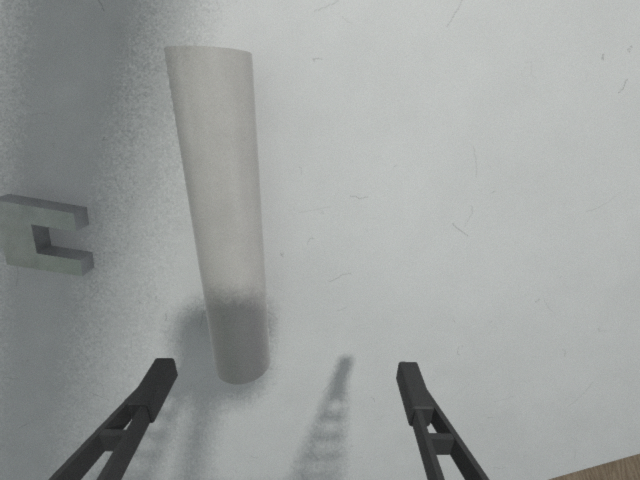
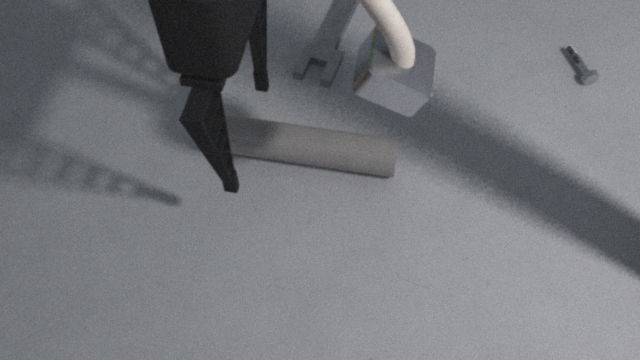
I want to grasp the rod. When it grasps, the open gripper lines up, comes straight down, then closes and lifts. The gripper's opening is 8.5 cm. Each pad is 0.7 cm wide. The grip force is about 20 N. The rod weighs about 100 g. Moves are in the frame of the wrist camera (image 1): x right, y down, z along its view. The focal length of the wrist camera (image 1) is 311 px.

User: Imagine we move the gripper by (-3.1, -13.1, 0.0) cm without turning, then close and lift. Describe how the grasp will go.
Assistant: The fingers miss it, and close on air.

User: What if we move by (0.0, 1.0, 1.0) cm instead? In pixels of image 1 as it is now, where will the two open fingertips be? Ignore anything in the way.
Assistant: (187, 381) and (391, 384)
